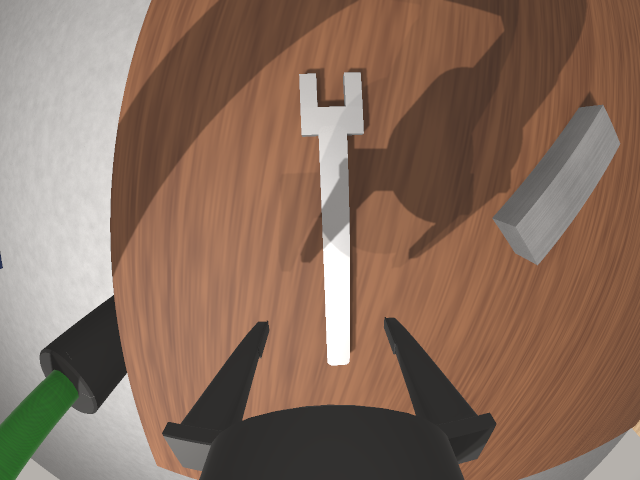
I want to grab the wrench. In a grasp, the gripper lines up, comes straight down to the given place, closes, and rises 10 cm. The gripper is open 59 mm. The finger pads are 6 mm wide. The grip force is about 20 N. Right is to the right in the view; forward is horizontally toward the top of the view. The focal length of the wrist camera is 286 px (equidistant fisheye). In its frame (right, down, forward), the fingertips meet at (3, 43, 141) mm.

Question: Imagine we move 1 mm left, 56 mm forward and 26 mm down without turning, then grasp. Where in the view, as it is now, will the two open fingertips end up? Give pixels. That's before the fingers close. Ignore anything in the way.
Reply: (270, 208) and (379, 204)

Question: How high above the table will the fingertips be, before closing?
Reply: 13 mm

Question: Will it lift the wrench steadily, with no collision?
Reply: No
